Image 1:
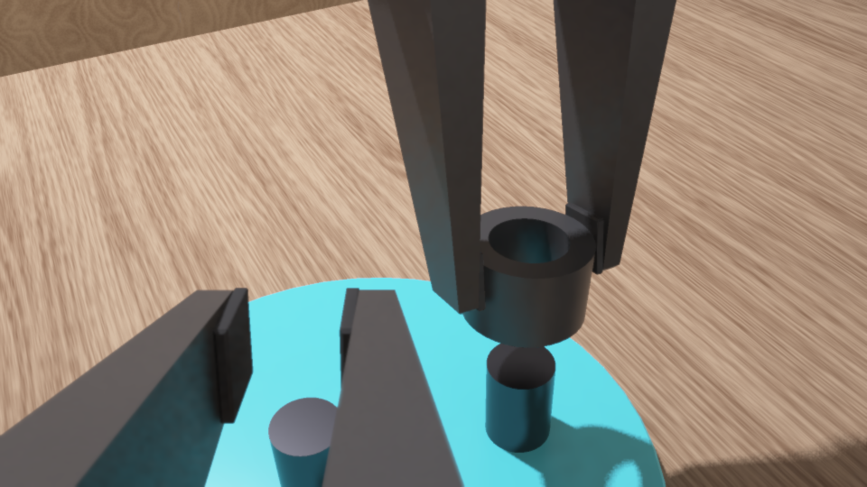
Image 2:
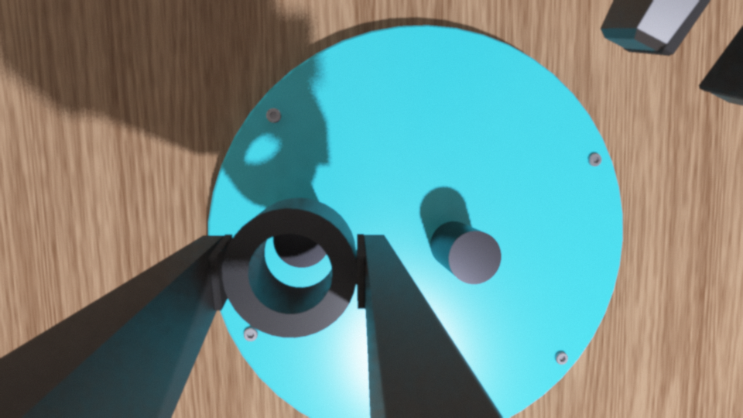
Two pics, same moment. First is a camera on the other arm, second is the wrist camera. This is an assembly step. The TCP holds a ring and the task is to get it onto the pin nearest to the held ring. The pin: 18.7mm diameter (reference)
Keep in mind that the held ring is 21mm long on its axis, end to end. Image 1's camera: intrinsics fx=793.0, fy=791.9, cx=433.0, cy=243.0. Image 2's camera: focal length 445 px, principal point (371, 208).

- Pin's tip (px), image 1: (521, 363)
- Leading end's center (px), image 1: (522, 307)
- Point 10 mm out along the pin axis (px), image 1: (522, 336)
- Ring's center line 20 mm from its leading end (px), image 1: (528, 241)
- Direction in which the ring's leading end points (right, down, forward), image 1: [-0.02, 0.83, 0.55]
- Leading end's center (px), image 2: (300, 253)
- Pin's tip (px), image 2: (302, 239)
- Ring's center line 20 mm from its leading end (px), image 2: (290, 273)
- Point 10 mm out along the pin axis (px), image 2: (300, 245)
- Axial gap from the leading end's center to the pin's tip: 20.2 mm
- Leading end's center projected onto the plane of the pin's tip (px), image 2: (302, 241)
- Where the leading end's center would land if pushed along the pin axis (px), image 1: (519, 362)
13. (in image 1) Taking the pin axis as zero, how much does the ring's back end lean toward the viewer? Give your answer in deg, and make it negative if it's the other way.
-4
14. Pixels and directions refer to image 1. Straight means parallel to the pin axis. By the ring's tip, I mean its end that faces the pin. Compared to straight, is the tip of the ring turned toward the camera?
Yes
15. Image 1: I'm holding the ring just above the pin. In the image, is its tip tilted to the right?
No
